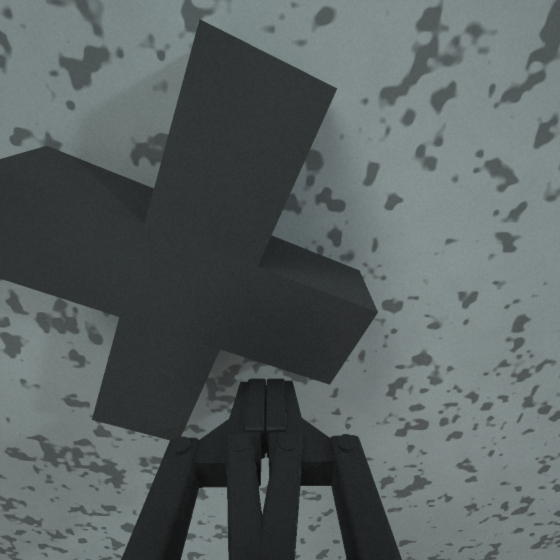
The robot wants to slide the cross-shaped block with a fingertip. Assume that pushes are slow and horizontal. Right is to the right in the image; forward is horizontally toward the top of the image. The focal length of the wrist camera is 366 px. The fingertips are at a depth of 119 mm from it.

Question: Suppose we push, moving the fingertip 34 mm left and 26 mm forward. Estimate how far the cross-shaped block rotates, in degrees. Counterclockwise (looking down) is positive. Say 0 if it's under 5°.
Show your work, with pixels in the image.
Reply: The push goes from (266, 392) to (148, 328).
In the image, it goes mostly left.
The center of mass is at (195, 271).
The push's line passes below the center of mass.
Pushing left, below the center of mass, turns it clockwise.
Answer: -28
